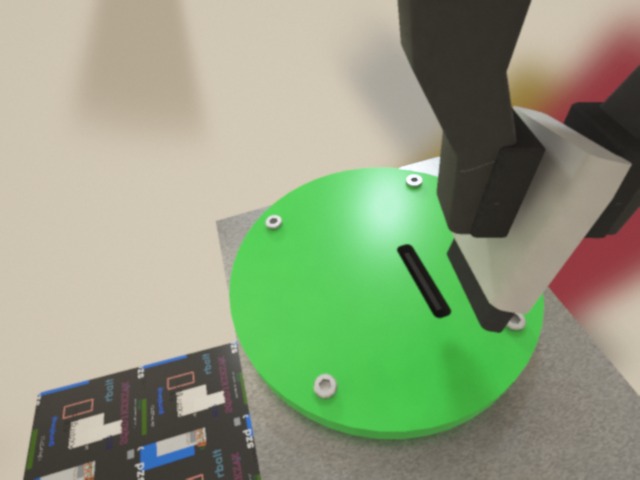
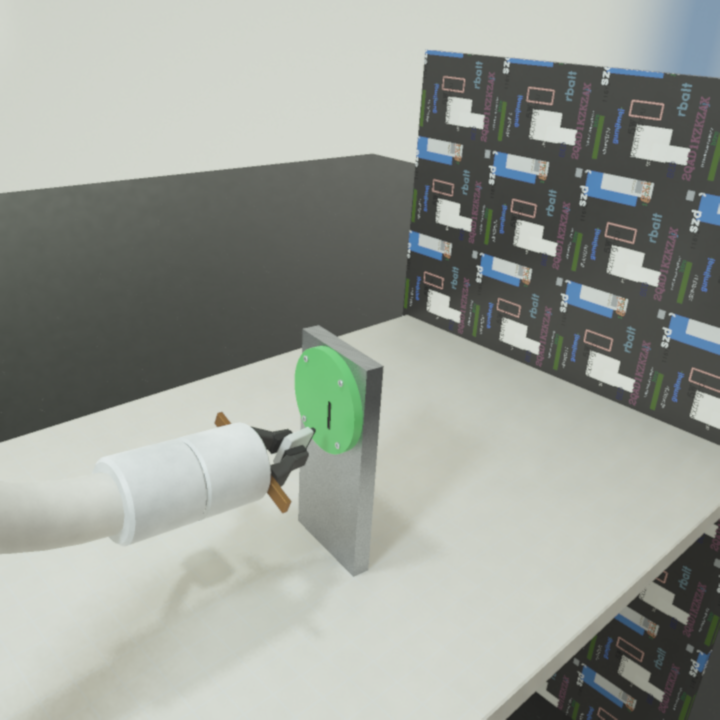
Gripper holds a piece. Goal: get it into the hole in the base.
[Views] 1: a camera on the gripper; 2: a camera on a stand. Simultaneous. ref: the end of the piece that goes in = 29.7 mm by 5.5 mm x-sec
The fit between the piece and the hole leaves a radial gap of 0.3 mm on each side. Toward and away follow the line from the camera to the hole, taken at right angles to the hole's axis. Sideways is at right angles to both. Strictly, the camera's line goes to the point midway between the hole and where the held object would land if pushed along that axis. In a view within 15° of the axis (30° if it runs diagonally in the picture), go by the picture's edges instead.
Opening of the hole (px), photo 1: [422, 278]
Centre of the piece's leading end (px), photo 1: [470, 288]
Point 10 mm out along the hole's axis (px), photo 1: [425, 260]
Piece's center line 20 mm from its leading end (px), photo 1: [509, 222]
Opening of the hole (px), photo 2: [329, 415]
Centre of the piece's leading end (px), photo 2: [308, 440]
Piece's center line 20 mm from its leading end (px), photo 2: [295, 445]
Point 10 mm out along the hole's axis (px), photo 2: [320, 418]
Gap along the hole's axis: 0.023 m
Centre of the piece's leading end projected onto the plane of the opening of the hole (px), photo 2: [328, 433]
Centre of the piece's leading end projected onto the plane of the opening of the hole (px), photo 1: [454, 328]

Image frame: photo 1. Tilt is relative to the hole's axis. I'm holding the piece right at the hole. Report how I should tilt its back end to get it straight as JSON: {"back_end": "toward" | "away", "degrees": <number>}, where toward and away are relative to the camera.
{"back_end": "toward", "degrees": 23}

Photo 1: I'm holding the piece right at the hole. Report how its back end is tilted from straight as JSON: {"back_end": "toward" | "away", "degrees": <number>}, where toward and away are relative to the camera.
{"back_end": "away", "degrees": 23}

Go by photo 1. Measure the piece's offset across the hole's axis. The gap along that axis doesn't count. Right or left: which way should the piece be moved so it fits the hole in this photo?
left

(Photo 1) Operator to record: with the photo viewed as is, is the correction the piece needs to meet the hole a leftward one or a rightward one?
Leftward

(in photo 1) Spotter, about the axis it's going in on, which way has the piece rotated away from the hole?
Clockwise

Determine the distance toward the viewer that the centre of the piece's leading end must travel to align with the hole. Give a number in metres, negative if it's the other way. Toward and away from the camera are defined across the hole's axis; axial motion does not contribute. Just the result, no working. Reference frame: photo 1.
-0.014

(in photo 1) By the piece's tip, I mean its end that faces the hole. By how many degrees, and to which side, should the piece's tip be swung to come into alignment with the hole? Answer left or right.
9 degrees, right
